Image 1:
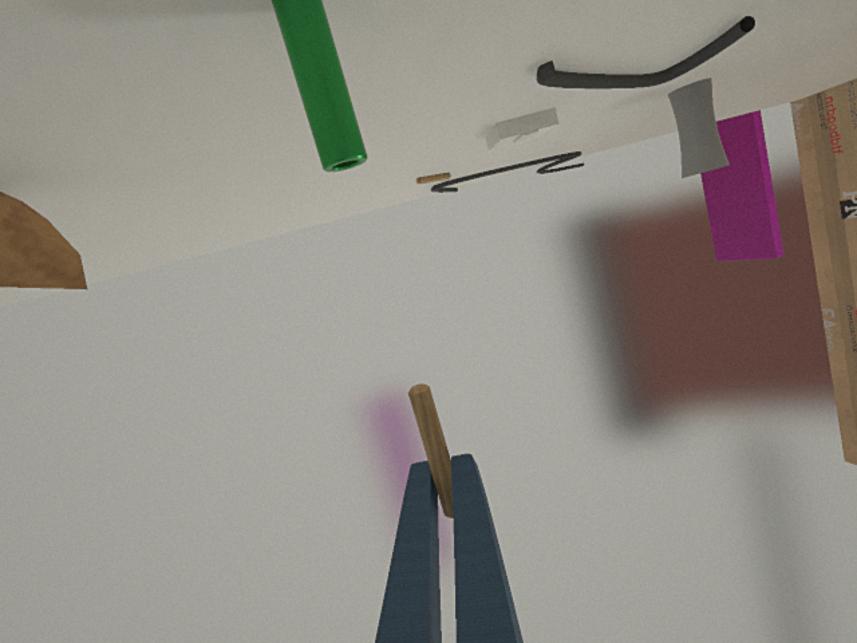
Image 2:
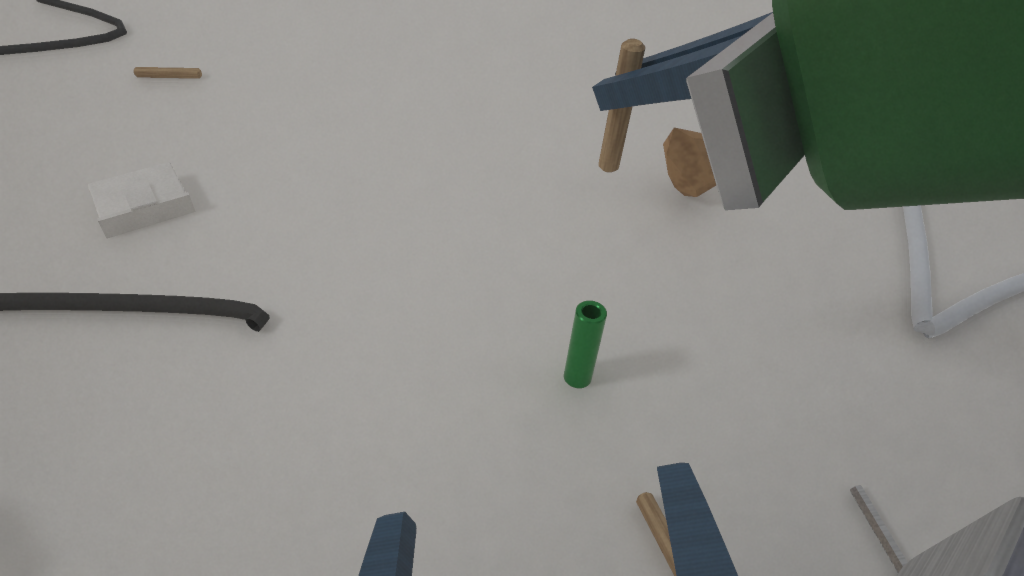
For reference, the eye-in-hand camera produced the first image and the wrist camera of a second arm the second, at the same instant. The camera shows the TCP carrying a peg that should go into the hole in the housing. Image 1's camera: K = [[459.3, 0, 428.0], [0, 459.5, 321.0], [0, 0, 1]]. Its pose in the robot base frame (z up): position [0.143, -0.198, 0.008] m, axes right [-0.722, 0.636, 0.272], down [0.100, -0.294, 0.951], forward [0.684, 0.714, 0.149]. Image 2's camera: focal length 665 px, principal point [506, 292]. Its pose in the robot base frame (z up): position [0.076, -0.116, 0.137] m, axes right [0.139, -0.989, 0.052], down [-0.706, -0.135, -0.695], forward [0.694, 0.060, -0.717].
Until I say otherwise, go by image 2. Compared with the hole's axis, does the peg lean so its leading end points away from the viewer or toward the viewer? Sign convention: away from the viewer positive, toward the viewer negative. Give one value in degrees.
0

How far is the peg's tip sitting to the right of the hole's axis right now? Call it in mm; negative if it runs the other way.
-3

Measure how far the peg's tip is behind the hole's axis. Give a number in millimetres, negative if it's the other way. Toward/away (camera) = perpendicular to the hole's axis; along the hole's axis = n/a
1

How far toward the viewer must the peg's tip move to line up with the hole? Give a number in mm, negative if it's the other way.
1

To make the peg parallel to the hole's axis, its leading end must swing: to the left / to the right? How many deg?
right, 1°

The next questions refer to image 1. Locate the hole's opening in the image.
[346, 165]

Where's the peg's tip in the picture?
[417, 386]

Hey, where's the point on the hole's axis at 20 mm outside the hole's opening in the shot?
[373, 257]

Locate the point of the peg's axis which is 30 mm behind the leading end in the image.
[451, 500]

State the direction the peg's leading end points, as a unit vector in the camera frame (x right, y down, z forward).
[-0.27, -0.95, -0.14]

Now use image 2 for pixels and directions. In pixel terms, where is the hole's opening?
[591, 311]

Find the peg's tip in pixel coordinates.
[608, 168]

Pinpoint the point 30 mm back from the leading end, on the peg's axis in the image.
[631, 57]

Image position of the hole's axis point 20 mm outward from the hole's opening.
[601, 264]

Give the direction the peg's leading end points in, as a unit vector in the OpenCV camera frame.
[-0.06, 0.69, 0.72]

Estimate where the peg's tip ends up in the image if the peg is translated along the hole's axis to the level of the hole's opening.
[581, 305]

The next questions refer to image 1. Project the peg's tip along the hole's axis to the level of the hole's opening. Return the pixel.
[352, 166]
